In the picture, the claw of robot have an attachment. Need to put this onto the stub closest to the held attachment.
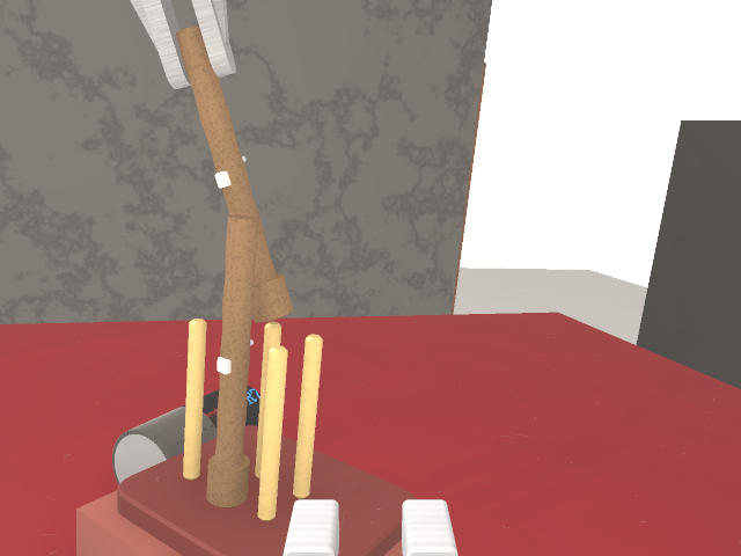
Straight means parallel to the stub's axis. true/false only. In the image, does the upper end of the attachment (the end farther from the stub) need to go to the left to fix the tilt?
false
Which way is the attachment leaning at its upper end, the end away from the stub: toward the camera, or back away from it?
Back away from it
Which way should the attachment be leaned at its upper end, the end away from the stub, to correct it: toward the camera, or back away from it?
Toward the camera
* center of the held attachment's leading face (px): (274, 316)
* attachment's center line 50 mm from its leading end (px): (227, 157)
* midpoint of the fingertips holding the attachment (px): (204, 80)
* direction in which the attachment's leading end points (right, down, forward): [0.25, 0.95, 0.17]
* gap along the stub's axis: 2.2 mm
